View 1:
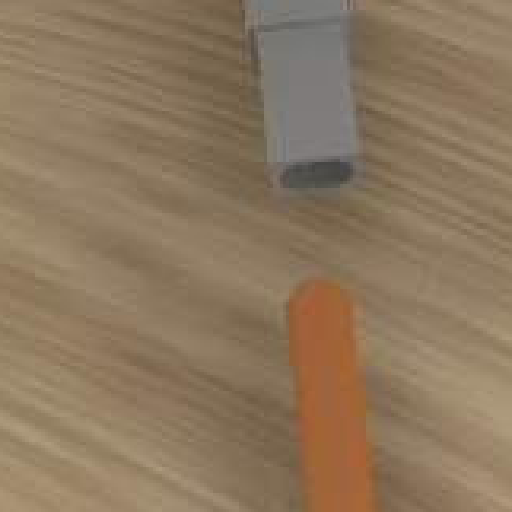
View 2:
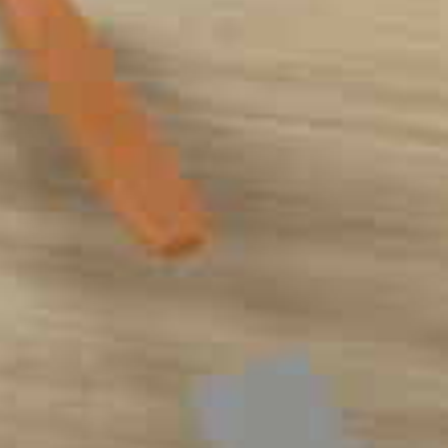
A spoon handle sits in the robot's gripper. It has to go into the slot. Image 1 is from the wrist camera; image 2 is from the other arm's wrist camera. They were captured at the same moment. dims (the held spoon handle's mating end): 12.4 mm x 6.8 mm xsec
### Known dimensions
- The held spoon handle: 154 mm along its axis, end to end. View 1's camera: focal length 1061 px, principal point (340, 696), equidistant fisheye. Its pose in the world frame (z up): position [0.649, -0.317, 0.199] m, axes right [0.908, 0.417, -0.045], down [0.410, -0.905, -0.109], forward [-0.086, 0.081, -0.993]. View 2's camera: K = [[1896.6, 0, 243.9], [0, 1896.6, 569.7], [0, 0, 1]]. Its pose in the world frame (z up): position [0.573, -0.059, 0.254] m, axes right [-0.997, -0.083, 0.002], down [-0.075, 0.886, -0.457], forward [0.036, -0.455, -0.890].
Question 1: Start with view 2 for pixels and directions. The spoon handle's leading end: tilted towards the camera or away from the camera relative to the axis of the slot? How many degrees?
Towards, 5°
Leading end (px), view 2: (182, 247)
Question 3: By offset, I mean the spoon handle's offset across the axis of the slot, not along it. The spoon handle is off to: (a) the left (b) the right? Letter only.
b
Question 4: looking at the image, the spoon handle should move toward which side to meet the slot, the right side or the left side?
the left side
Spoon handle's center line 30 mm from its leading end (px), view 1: (331, 433)
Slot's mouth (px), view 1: (316, 175)
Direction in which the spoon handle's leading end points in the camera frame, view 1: [-0.10, -0.99, 0.02]
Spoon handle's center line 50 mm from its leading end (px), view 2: (57, 44)
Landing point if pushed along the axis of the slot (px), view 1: (303, 173)
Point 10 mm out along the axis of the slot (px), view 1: (321, 216)
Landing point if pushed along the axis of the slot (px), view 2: (257, 377)
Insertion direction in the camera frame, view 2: [0.44, 0.80, -0.41]
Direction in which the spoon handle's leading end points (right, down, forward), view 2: [0.43, 0.75, -0.49]
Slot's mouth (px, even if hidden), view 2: (241, 388)
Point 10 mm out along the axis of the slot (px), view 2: (212, 337)
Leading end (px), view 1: (315, 283)
